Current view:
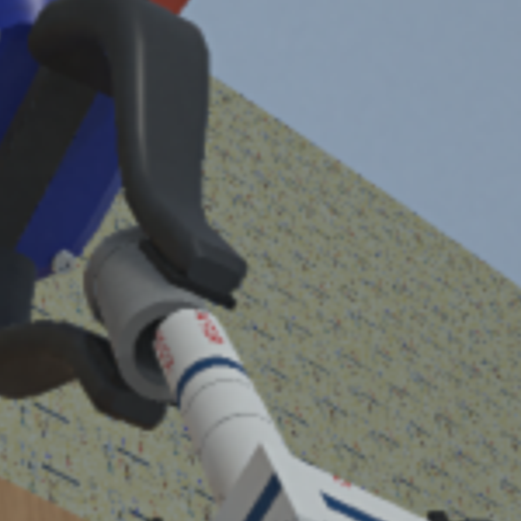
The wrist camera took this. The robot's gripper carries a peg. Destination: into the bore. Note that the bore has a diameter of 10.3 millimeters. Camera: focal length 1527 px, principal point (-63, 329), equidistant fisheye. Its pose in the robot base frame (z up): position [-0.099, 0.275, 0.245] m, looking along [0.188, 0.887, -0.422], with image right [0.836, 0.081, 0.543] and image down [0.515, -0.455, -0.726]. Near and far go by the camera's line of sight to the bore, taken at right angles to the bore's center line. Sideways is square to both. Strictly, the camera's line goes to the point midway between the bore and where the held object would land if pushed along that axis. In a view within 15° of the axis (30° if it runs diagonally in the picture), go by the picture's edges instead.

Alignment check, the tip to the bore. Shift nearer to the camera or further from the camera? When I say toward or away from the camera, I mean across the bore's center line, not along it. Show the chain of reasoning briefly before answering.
Tip at (189, 342), bore at (170, 351)
Gap along the axis ≈ 6.2 mm
Pushed straight in, it lands at (182, 326)
Its miss has a component of 17.8 px nearer to the camera
Scale that way ≈ 6.86 px/mm
Offset = 17.8 / 6.86 = 2.6 mm
So: further

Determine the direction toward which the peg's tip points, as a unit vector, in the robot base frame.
[0.00, 0.99, -0.16]

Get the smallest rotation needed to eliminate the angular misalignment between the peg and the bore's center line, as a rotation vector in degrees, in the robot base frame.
[0, 0, 0]

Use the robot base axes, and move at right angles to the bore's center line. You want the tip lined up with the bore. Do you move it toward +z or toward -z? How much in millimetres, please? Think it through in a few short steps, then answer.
Move to the right ≈ -2.9 mm, along [0.51, 0.14, 0.85]
Move further from the camera ≈ 2.6 mm, along [0.86, -0.08, -0.51]
z: -2.9 × 0.85 + 2.6 × -0.51 = -3.8 mm
So: 3.8 mm -z

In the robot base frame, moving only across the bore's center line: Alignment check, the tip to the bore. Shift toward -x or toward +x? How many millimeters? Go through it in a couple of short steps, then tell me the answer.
Move to the right ≈ -2.9 mm, along [0.51, 0.14, 0.85]
Move further from the camera ≈ 2.6 mm, along [0.86, -0.08, -0.51]
x: -2.9 × 0.51 + 2.6 × 0.86 = 0.8 mm
So: 0.8 mm +x

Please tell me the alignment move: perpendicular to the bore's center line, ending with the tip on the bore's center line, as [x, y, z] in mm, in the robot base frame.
[0.7, -0.6, -3.8]

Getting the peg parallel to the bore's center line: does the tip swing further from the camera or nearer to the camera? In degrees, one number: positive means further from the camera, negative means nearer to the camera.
0

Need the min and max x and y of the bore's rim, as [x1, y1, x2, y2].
[133, 315, 207, 386]

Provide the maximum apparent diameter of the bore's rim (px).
75

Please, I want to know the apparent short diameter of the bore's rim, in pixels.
69

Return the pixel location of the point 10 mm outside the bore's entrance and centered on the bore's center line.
(181, 378)

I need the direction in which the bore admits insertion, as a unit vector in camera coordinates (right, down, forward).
[-0.01, -0.33, 0.94]

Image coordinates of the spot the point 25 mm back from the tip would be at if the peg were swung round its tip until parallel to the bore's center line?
(224, 415)
